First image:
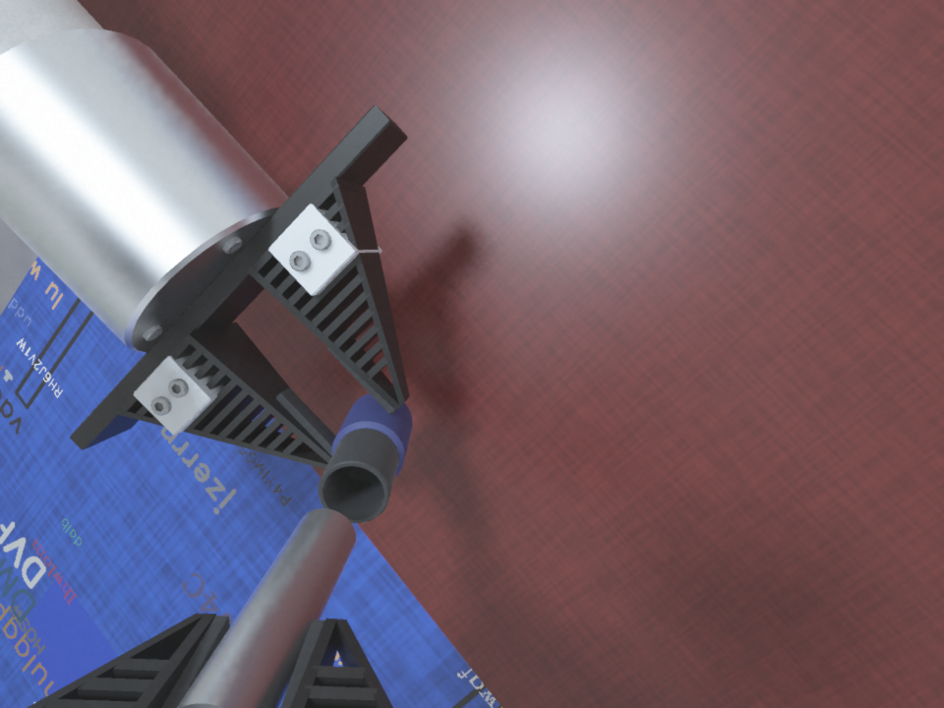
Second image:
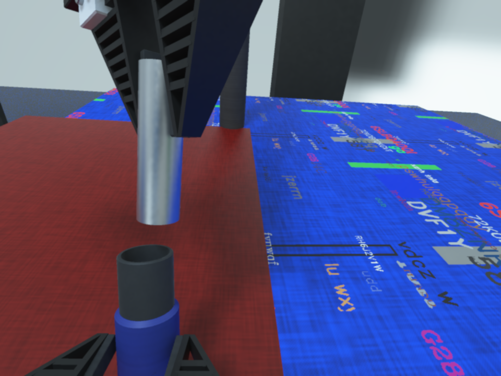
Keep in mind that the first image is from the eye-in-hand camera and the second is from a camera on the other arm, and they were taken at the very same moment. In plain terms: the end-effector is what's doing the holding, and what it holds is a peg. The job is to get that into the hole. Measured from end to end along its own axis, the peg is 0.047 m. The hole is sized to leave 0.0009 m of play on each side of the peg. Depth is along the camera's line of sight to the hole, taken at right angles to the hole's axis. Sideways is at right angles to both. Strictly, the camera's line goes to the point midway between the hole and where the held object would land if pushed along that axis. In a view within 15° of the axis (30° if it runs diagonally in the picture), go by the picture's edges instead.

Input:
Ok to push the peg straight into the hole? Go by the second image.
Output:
Not yet. Tilt the peg's rear end 3 deg left and 5 deg farther from the camera, pivoting on its tip. Shift the peg 4 mm left and 2 mm farther from the camera. Then guide it straight in.
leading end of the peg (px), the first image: (327, 533)
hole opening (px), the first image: (353, 493)
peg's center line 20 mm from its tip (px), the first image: (290, 599)
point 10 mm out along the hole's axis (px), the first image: (344, 517)
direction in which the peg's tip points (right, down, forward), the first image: [0.09, -0.30, 0.95]
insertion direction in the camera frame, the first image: [-0.01, -0.30, 0.95]
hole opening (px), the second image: (145, 252)
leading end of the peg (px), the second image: (158, 218)
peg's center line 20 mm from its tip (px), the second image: (160, 156)
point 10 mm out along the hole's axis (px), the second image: (144, 223)
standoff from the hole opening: 12 mm
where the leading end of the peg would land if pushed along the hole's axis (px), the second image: (159, 253)
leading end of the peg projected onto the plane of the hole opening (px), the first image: (339, 503)
